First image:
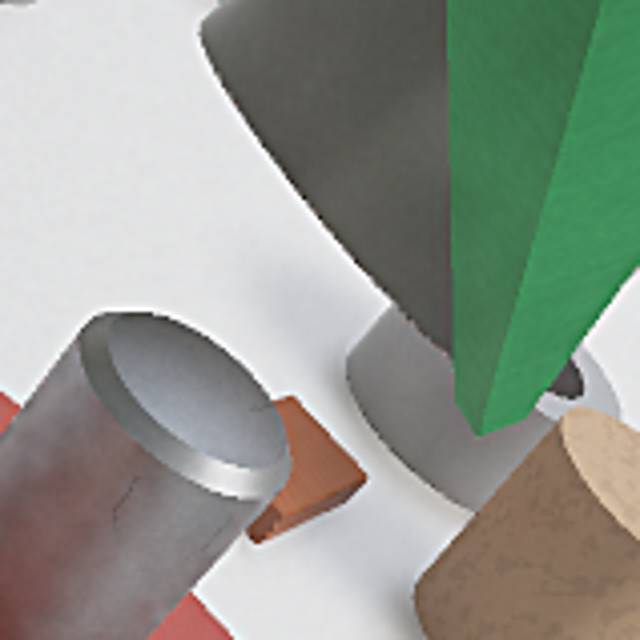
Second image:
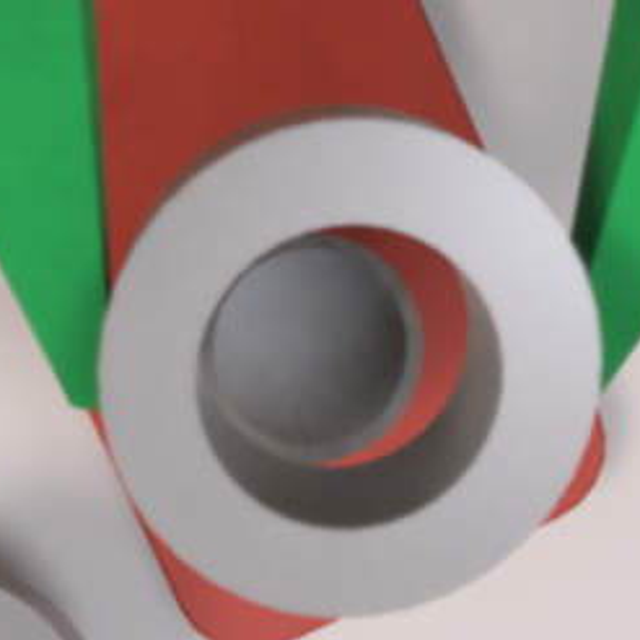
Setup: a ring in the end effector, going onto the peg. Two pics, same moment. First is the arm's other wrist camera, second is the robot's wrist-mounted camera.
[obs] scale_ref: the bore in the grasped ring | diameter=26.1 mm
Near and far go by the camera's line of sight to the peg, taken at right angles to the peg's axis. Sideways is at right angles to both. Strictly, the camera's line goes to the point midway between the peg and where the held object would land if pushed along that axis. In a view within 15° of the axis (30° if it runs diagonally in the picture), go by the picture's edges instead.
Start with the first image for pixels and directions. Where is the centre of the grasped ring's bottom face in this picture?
(350, 204)
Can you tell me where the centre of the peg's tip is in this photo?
(199, 388)
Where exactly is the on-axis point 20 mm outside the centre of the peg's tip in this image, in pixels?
(322, 240)
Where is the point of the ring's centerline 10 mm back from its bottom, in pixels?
(436, 132)
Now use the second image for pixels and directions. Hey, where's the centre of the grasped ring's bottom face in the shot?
(333, 335)
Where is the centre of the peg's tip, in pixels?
(310, 348)
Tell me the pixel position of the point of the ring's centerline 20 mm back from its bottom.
(347, 377)
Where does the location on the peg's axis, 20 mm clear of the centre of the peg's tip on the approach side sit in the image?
(322, 330)
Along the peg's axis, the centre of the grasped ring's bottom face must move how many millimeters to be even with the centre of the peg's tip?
24.0 mm
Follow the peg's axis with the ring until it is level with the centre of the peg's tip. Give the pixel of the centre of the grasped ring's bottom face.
(317, 355)
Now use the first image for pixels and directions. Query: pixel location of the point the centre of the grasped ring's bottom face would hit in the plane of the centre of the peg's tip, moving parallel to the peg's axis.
(202, 384)
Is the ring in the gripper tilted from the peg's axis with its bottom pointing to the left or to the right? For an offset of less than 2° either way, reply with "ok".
left
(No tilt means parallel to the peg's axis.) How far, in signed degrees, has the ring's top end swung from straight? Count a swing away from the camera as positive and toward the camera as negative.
+12°
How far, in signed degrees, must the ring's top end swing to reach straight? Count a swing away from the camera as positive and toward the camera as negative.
-12°
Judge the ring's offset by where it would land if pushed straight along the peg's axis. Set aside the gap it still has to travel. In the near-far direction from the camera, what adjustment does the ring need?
Move it nearer the camera.
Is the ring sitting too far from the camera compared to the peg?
Yes
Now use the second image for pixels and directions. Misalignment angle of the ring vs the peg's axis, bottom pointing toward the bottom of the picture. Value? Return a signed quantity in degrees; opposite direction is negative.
-16
